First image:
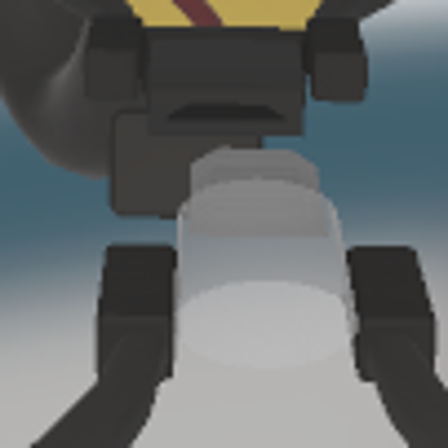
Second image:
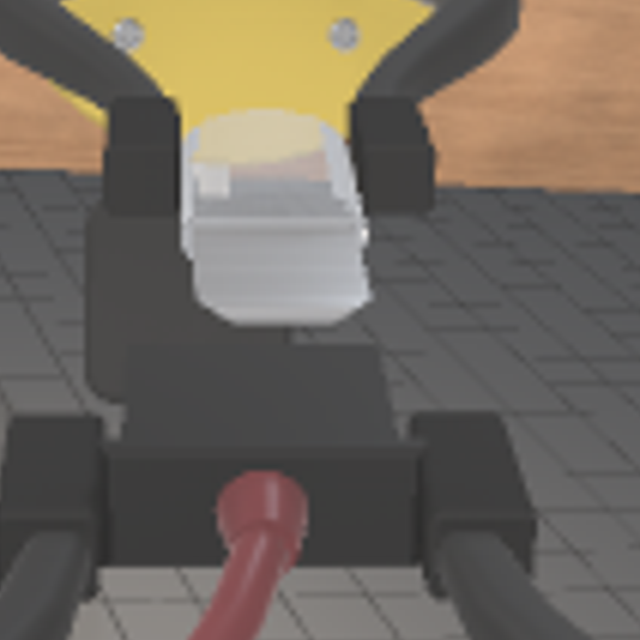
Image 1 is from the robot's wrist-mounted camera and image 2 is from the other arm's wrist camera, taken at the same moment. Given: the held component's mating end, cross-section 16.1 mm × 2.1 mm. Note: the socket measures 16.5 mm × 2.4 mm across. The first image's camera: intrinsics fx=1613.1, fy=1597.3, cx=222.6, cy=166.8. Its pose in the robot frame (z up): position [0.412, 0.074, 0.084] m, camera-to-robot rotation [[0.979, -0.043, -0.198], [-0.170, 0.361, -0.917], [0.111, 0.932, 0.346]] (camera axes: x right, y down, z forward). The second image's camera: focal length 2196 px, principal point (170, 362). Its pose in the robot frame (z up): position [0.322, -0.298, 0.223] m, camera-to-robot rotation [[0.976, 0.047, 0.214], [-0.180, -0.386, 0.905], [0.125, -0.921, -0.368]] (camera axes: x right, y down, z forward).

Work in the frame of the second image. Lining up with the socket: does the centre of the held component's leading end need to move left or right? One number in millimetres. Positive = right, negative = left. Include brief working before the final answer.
Tip at (283, 313), socket at (251, 383)
Gap along the axis ≈ 13.2 mm
Pushed straight in, it lands at (290, 371)
Its miss has a component of 40.4 px right
Scale that way ≈ 11.7 px/mm
Offset = 40.4 / 11.7 = 3.5 mm
Answer: -3.5
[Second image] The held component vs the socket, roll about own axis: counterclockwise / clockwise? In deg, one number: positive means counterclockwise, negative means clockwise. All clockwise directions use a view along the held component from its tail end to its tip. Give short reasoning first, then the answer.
Across its tip, its midline runs from (209, 313) to (357, 313)
Matched to the socket, that would run from (209, 313) to (357, 313)
So it's rolled about 0°
Answer: 0
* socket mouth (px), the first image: (226, 112)
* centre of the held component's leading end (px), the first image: (253, 154)
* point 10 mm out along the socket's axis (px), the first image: (227, 138)
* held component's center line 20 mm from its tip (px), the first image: (257, 216)
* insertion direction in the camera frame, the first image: [-0.01, -0.37, 0.93]
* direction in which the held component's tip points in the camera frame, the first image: [-0.01, -0.37, 0.93]
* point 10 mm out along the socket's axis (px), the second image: (247, 338)
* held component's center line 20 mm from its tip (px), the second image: (274, 238)
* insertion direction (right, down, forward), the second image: [0.00, 0.40, -0.92]
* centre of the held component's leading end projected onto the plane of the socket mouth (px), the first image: (250, 119)
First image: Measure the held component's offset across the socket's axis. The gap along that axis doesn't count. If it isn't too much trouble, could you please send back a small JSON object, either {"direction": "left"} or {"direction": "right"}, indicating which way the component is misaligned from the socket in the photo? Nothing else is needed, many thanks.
{"direction": "right"}
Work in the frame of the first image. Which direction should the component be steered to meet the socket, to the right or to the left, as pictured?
It should be steered to the left.
